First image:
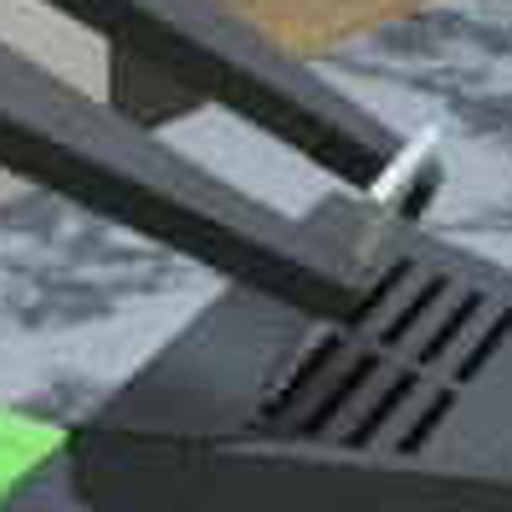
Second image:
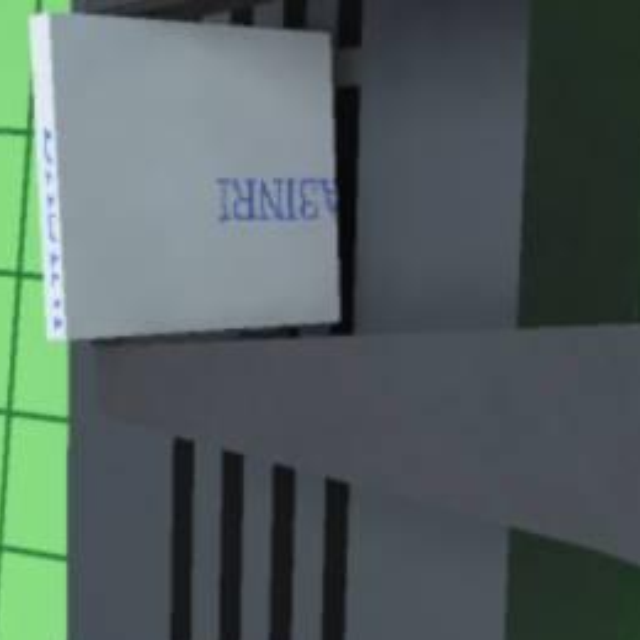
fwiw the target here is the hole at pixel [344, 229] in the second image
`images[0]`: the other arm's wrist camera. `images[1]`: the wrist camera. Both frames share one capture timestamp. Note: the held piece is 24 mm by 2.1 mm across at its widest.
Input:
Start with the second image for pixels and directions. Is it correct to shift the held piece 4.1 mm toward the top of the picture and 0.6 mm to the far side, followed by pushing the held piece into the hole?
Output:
No. That move goes the wrong way. Swing the held piece's rear end 2 degrees toward the top of the picture and 8 degrees to the near side, pivoting on its leading end. Twist it 3 degrees clockwise, as seen from its rear end. Shift the held piece 4.1 mm toward the bottom of the picture and 0.6 mm to the far side. Then guide it straight in.
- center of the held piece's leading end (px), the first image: [294, 358]
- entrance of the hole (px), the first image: [303, 374]
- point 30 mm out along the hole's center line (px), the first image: [371, 180]
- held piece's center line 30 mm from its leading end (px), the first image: [399, 173]
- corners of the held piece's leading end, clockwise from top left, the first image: [318, 316], [331, 324], [270, 402], [255, 394]
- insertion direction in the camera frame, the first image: [-0.21, 0.79, 0.58]
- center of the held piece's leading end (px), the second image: [327, 179]
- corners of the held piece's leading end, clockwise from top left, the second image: [312, 36], [331, 33], [341, 321], [322, 322]
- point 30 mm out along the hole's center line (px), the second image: [135, 221]
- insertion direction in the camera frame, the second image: [0.63, -0.12, 0.77]
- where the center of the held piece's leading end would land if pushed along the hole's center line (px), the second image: [353, 181]
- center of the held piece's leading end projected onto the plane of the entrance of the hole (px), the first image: [285, 384]
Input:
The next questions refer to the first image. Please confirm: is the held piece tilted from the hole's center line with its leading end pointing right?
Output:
no
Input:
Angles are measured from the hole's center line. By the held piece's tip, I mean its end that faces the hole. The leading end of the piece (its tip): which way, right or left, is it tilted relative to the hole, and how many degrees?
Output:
Left, 9°
